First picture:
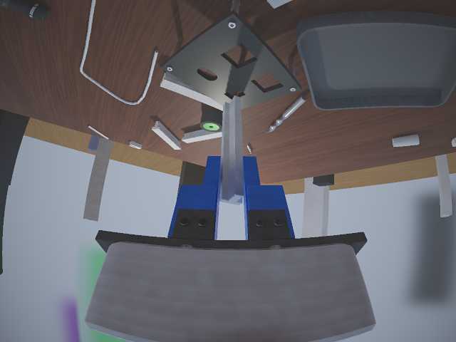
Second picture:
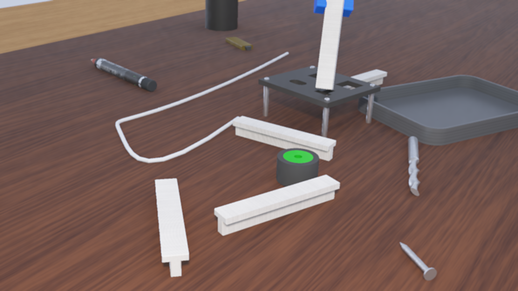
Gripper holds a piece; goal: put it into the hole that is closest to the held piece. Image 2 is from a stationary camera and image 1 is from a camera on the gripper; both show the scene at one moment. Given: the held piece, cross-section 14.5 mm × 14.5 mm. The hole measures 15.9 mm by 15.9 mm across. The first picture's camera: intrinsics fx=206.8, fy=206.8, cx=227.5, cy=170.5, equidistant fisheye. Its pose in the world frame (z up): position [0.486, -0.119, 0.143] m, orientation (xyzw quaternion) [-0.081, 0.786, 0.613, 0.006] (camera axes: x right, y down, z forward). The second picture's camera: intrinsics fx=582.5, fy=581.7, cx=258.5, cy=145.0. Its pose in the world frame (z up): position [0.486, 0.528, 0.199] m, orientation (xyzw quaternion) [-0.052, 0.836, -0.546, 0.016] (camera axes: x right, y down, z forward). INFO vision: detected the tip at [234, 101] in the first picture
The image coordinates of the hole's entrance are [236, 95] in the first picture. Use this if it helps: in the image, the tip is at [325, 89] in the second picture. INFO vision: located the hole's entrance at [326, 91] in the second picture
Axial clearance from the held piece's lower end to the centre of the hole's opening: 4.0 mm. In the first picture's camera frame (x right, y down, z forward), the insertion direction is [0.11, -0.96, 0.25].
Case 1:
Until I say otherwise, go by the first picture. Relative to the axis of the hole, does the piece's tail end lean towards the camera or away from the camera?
towards
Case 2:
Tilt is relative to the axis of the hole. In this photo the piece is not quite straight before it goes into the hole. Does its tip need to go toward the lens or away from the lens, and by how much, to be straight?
Toward the lens, 18°
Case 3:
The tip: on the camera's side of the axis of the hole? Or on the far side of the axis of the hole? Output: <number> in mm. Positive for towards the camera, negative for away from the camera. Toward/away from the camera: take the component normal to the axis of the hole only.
-5
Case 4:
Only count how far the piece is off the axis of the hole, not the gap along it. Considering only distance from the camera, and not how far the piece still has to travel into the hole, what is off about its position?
It is too far from the camera
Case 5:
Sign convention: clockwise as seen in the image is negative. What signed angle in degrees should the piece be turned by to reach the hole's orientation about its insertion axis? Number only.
-25
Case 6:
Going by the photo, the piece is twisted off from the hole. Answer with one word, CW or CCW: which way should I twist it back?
CW
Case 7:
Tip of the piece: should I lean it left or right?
Right.
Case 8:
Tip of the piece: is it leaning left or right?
Left.
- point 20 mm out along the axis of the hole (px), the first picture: [234, 114]
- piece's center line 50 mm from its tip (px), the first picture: [234, 145]
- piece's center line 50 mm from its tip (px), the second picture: [332, 31]
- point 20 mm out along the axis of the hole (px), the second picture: [328, 69]
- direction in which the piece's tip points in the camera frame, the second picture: [-0.11, 0.99, 0.11]
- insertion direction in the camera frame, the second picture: [-0.03, 0.92, 0.40]
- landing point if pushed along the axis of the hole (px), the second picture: [325, 93]
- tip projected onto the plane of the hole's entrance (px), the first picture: [234, 98]
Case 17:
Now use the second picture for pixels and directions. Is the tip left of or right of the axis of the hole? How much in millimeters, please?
left, 1 mm
